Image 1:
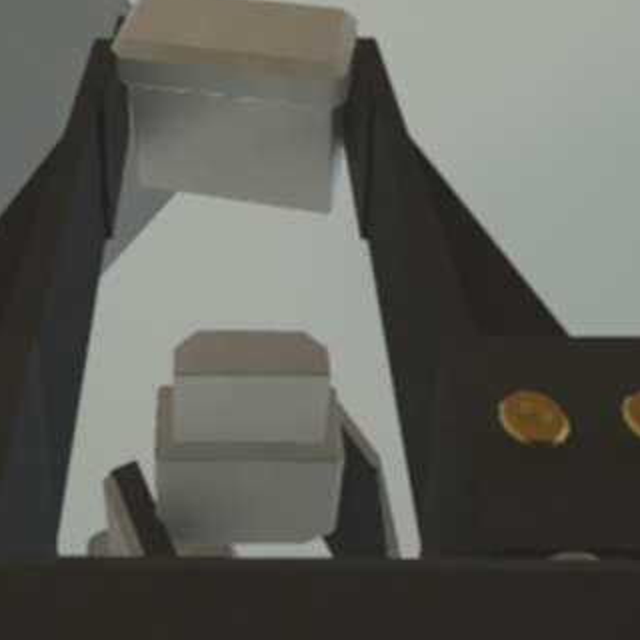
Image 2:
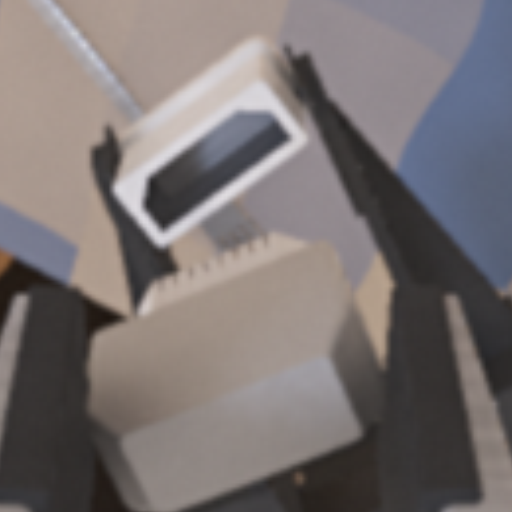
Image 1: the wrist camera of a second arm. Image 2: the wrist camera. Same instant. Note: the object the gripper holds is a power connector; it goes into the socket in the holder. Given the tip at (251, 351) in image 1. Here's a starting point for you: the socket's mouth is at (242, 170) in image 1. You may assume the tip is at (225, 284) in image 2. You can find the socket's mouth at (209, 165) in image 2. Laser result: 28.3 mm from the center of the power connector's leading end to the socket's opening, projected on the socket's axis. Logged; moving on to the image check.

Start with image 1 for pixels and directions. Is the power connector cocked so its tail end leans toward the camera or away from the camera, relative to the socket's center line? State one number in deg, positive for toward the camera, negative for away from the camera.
-1
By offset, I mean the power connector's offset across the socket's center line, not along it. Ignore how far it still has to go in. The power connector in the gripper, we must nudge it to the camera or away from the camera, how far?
Away from the camera, 6.5 mm.
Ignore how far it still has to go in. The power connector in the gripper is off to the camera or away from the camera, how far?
To the camera, 6.5 mm.
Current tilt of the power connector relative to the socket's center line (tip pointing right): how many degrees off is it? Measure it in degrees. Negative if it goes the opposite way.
3
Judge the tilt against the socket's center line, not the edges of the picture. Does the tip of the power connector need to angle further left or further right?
Further left
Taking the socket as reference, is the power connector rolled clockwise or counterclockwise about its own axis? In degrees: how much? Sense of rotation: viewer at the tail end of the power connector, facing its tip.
14° clockwise
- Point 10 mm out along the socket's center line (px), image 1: (244, 224)
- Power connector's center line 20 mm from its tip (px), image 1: (247, 436)
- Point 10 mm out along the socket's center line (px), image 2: (208, 187)
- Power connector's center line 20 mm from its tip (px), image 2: (231, 348)
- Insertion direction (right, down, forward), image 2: [0.01, -0.23, 0.97]
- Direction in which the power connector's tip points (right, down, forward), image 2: [-0.04, -0.20, 0.98]
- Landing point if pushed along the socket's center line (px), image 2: (228, 207)
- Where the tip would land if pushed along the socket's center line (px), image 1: (244, 206)
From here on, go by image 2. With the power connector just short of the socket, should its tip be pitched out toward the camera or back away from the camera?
Out toward the camera
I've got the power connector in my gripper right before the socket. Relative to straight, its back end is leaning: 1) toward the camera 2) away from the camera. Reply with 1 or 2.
1
